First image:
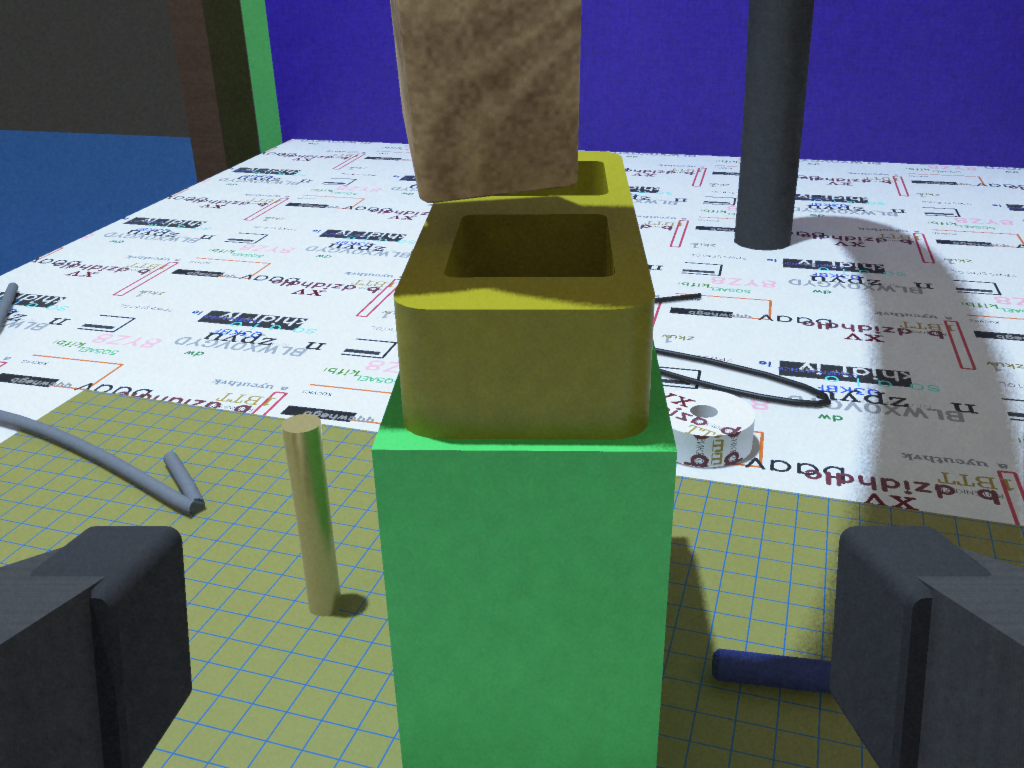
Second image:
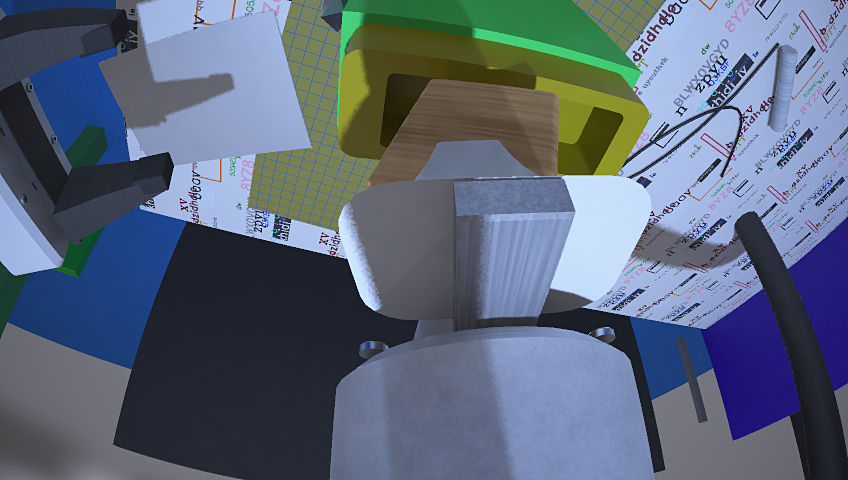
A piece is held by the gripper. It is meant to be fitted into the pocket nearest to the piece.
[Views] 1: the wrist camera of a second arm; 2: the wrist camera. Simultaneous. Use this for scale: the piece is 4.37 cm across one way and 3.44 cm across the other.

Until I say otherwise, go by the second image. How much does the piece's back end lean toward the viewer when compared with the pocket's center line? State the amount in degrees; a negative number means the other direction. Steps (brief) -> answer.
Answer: Leading end at [491, 127]
10 mm back along its center line: [486, 142]
If it were straight, that would be at [495, 144]
The difference has a component of 2.2 px toward the viewer
At about 2.37 px/mm, that's 2.2 / 2.37 = 0.9 mm
Its back end leans asin(0.9 / 10) = 5° that way, so its leading end points away from the viewer
Answer: 5

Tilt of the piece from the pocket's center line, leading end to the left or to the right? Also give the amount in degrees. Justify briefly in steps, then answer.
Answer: Leading end at [491, 127]
10 mm back along its center line: [486, 142]
If it were straight, that would be at [495, 144]
The difference has a component of 8.1 px to the left
At about 2.99 px/mm, that's 8.1 / 2.99 = 2.7 mm
Its back end leans asin(2.7 / 10) = 16° that way, so its leading end points to the right
Answer: Right, 16 deg

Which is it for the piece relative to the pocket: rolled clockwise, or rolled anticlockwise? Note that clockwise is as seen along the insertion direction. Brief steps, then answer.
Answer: Across its leading end, its midline runs from [433, 120] to [550, 135]
Matched to the pocket, that would run from [434, 109] to [547, 146]
So it's rolled about 12° anticlockwise
Answer: Anticlockwise

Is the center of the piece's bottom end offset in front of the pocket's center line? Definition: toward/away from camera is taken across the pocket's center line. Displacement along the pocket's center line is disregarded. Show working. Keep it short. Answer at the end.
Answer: The second image: leading end at [491, 127], pocket at [439, 118]
The first image: leading end at [485, 147], pocket at [531, 242]
Let g be the gap along the axis, d the offset away from the second image's camera, and s the offset to the right in the second image
s ≈ 18.5 mm
In the second image it looks 4.1 mm out along the axis: 0.55 g + 0.83 d - 0.09 s = 4.1
In the first image it looks 21.9 mm out along the axis: 0.95 g + 0.1 d + 0.29 s = 21.9
Solving: g = 17.9 mm, d = -4.9 mm
Answer: Yes

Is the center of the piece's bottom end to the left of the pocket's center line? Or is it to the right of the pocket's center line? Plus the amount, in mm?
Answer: Right, 18.5 mm

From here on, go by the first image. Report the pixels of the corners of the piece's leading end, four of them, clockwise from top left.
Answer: [406, 112], [537, 98], [574, 186], [424, 203]

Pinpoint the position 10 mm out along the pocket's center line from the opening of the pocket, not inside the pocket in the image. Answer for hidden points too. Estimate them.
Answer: [531, 198]

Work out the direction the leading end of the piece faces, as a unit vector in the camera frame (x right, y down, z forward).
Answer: [0.03, 0.73, 0.68]

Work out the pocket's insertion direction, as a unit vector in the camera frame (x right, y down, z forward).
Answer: [0.02, 0.90, 0.45]

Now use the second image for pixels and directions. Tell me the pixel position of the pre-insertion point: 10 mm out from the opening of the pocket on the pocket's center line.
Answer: [440, 132]

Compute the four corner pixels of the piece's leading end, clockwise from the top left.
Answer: [431, 79], [556, 94], [543, 172], [434, 156]

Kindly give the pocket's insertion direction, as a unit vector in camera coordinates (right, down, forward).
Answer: [-0.01, -0.77, 0.64]

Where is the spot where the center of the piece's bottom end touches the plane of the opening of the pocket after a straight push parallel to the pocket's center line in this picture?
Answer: [484, 101]

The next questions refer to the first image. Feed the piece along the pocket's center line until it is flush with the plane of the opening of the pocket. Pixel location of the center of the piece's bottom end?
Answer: [487, 222]

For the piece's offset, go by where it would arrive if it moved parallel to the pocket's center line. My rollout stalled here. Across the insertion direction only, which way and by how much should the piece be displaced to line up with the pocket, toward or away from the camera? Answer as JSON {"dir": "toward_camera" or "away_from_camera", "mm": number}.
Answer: {"dir": "toward_camera", "mm": 16.3}
